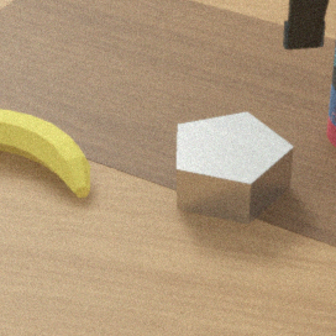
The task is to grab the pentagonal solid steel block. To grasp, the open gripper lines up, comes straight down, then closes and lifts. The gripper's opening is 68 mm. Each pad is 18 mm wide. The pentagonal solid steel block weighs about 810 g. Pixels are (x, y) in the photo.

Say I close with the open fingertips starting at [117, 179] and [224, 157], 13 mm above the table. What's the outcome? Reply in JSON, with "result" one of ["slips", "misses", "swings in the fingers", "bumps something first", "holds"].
{"result": "bumps something first"}
